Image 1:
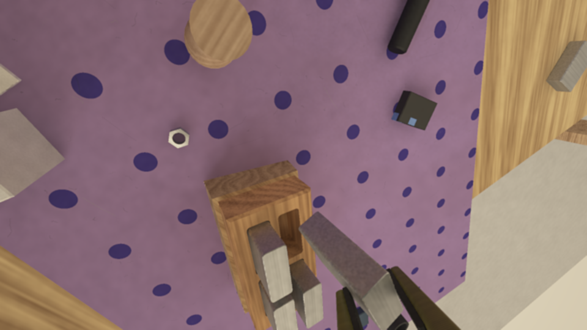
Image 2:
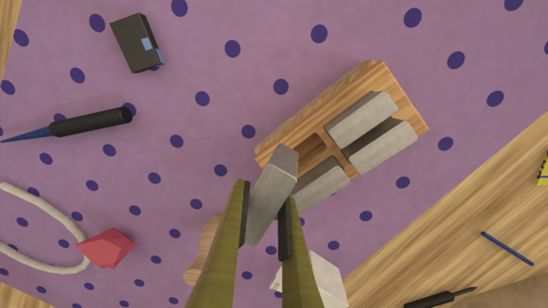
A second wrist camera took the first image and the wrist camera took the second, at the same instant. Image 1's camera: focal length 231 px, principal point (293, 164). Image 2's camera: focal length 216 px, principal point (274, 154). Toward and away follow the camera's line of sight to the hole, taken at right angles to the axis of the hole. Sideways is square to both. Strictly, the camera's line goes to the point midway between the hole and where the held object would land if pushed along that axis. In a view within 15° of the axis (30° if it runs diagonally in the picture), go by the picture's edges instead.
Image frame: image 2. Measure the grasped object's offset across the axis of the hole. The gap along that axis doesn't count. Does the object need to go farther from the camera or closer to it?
Closer to the camera, by 6.4 mm.
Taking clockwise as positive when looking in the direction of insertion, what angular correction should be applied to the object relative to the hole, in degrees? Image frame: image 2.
23°
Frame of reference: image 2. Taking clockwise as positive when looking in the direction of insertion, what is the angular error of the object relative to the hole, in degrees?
-23°
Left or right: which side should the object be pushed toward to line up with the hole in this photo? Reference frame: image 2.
right
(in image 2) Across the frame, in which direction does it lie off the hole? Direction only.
left
